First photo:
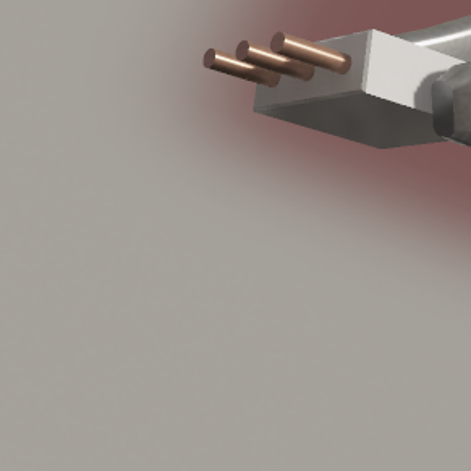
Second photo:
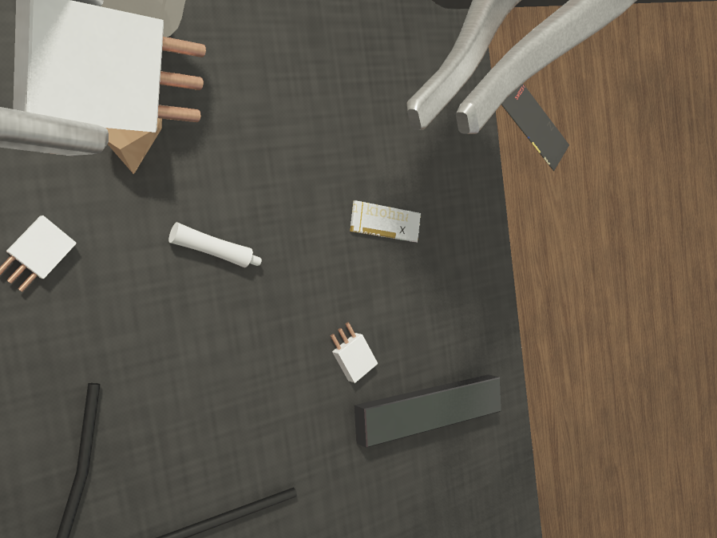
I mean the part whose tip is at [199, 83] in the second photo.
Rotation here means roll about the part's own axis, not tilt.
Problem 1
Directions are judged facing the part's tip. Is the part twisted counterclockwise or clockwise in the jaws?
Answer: counterclockwise

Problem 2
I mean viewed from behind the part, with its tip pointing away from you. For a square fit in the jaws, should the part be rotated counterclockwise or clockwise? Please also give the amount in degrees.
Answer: 12 degrees counterclockwise
